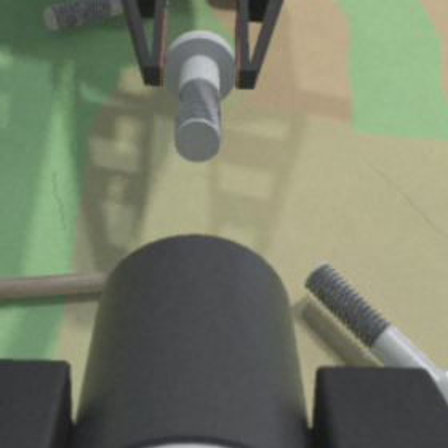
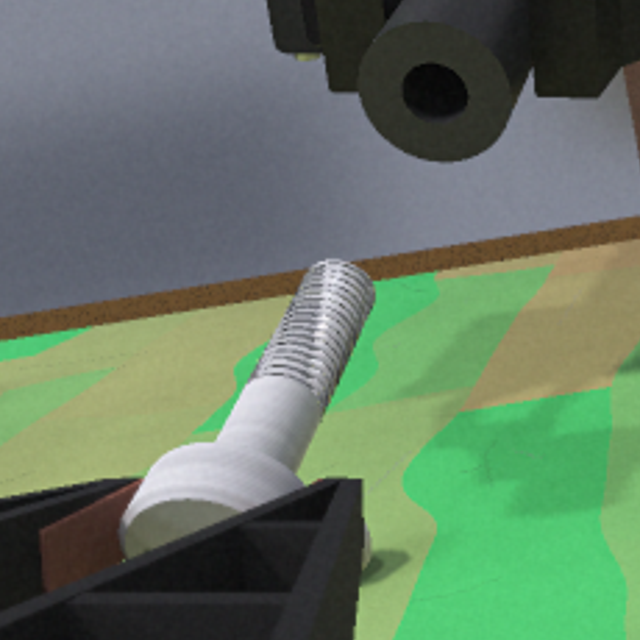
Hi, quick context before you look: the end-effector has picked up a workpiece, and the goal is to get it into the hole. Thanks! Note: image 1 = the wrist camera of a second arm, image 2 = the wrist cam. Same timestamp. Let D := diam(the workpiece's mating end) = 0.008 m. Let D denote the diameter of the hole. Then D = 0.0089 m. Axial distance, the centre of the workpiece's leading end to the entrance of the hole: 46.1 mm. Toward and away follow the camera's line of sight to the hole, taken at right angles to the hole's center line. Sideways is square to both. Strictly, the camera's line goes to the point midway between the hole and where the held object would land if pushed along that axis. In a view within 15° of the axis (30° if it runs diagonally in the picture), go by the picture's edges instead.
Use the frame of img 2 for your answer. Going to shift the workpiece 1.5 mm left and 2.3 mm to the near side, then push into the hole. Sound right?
Not yet. Tilt the workpiece's back end 3 degrees to the near side, pivoting on its tip. Then make that move, and guide it straight in.
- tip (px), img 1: (197, 141)
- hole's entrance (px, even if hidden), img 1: (194, 317)
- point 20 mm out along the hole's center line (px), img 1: (196, 214)
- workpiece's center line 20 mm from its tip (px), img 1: (199, 98)
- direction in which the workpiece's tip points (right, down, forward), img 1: [-0.01, 0.26, -0.96]
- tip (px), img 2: (340, 288)
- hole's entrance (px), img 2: (434, 93)
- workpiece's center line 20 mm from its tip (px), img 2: (282, 404)
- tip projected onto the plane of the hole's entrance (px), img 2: (437, 112)
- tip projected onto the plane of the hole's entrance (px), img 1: (193, 338)
